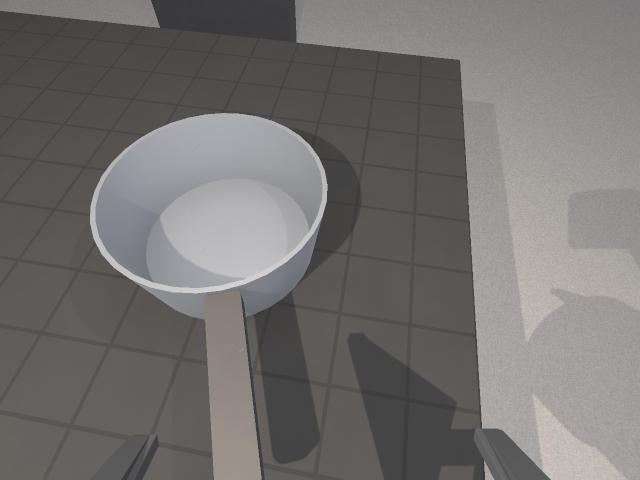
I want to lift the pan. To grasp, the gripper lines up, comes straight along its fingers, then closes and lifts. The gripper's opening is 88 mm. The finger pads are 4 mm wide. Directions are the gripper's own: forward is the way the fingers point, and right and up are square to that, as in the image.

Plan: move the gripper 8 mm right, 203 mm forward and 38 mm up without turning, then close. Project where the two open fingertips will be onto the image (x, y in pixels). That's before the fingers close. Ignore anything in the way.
(265, 188) and (380, 187)

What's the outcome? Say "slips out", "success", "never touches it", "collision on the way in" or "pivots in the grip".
pivots in the grip

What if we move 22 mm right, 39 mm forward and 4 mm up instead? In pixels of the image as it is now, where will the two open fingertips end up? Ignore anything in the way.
(258, 345) and (490, 342)

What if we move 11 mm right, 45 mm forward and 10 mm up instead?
(229, 323) and (455, 320)
